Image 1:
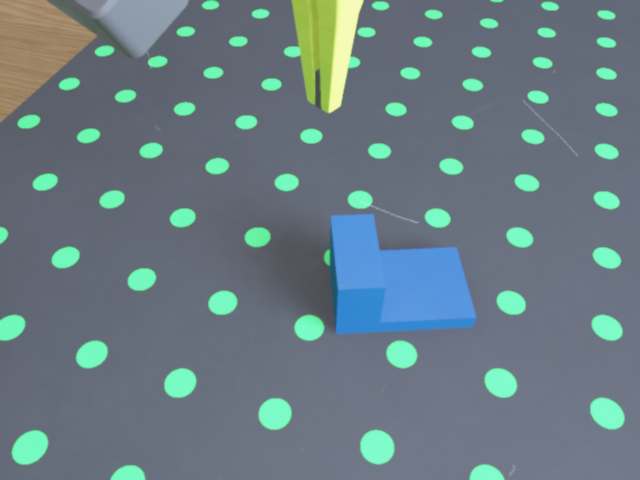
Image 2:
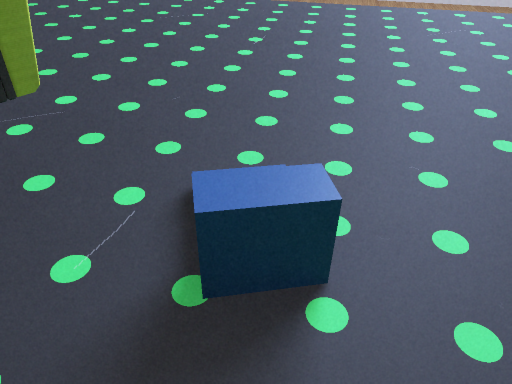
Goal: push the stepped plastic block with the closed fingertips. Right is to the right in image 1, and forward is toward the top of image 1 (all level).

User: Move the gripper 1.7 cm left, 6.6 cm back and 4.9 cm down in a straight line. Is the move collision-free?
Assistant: Yes.
